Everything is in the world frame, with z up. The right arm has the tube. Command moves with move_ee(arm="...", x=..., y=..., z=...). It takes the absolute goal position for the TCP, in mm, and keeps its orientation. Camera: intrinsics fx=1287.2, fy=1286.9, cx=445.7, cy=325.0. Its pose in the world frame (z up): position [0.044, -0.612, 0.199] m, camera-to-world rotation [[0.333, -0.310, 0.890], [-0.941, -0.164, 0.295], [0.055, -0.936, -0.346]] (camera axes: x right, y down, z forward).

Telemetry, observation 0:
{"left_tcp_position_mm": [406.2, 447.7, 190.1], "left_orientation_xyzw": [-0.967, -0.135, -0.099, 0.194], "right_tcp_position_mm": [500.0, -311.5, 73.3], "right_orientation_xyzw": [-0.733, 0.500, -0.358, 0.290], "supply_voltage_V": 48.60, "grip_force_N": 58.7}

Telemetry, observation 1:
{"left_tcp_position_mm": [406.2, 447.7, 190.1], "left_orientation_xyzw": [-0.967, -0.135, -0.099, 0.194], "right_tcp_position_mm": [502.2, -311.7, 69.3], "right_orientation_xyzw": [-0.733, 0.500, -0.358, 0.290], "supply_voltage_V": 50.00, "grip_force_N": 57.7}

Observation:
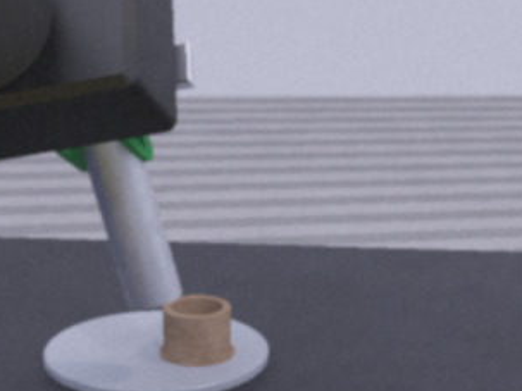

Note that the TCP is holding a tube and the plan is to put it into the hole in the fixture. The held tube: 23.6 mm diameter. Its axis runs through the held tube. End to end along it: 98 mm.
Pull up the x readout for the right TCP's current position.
502.2 mm
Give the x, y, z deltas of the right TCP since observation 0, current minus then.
[2.2, -0.2, -4.0]
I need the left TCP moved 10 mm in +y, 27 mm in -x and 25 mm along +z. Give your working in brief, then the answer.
Now at [406.2, 447.7, 190.1]
Move by [-27.0, 10.0, 25.0]
x: 406.2 - 27.0 = 379.2
y: 447.7 + 10.0 = 457.7
z: 190.1 + 25.0 = 215.1
Answer: move_ee(arm="left", x=379.2, y=457.7, z=215.1)
